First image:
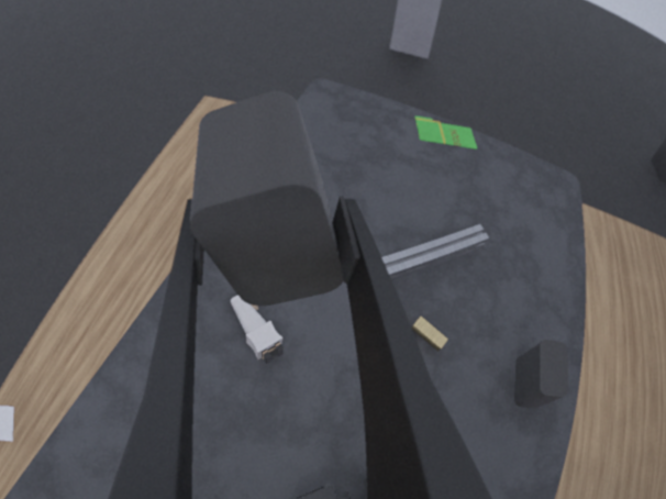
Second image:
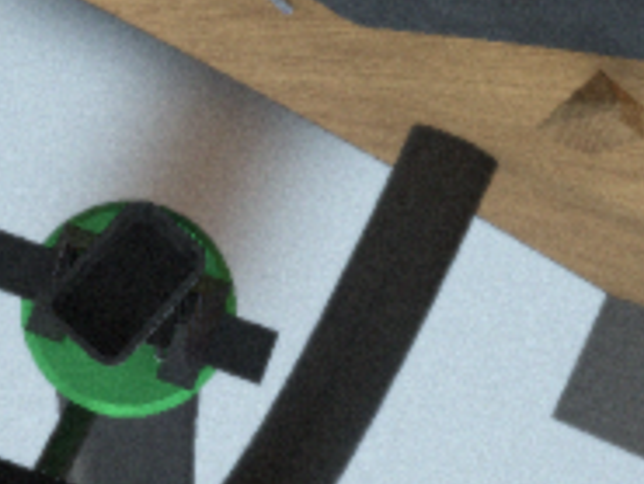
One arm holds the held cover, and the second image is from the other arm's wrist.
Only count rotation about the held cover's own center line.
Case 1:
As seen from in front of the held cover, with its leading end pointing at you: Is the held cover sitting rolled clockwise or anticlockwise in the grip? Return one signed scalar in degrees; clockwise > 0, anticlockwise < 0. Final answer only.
21.6

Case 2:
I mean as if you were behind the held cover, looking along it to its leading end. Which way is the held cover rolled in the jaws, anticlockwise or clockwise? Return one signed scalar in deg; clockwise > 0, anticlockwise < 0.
-21.6
